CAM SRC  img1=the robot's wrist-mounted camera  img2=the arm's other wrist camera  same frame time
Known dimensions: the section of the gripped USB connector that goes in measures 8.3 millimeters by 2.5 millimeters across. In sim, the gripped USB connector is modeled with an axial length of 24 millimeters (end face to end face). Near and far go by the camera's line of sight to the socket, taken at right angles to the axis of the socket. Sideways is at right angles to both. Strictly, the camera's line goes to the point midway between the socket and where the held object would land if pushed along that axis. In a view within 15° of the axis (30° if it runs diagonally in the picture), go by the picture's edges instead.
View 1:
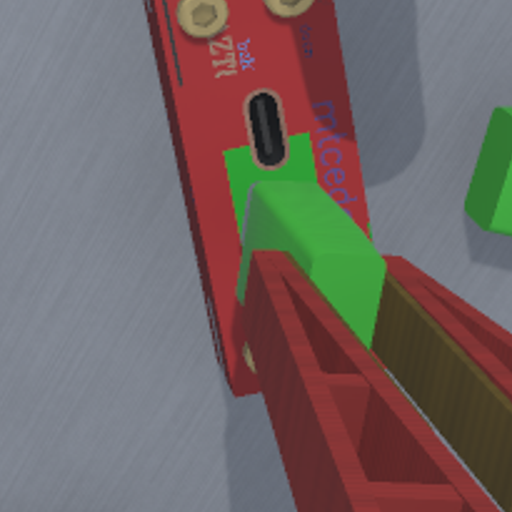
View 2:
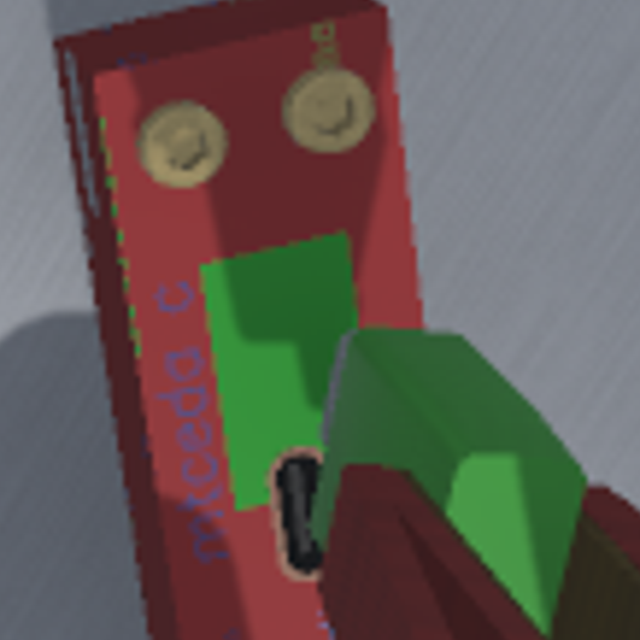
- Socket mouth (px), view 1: (266,129)
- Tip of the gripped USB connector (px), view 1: (254,214)
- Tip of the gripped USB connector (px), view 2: (347,388)
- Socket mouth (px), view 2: (304,514)
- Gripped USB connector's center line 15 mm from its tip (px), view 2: (435,494)
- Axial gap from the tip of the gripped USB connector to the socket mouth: 2 mm
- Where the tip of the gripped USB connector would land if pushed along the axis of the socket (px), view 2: (337,378)
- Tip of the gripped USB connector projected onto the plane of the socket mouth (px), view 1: (250,208)

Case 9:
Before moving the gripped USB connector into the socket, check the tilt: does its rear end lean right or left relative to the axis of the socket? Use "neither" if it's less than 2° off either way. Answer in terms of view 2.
Left

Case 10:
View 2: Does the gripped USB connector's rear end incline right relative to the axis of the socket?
No

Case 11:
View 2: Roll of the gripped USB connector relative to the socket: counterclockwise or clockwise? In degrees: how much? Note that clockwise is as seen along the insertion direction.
Clockwise, 17.9°

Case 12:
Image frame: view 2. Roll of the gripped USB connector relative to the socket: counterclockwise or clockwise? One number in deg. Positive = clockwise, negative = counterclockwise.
17.9

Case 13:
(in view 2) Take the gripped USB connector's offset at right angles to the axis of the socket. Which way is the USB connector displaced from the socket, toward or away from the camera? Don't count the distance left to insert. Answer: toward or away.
toward

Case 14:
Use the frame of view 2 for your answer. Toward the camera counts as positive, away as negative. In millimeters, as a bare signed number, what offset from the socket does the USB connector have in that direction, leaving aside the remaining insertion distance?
6

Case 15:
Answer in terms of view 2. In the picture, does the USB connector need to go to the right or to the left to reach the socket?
It needs to go to the left.

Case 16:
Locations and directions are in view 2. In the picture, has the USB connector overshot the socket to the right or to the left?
It has overshot to the right.

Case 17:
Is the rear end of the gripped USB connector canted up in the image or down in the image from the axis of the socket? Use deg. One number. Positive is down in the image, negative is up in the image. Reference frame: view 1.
-0.4

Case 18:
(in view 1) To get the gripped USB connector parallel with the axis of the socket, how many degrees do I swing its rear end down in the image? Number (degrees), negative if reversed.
0.4
